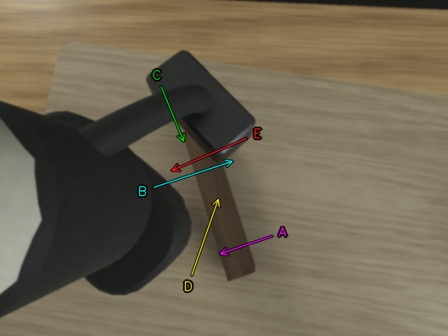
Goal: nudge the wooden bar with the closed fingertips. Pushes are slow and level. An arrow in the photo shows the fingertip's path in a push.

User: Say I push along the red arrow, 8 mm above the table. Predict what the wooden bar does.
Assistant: It slides, and turns counterclockwise by about 40° (seen from above).

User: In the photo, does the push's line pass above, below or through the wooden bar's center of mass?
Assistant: Above it

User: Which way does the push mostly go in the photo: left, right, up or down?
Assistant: left

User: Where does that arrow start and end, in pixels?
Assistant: From (246, 138) to (172, 170)
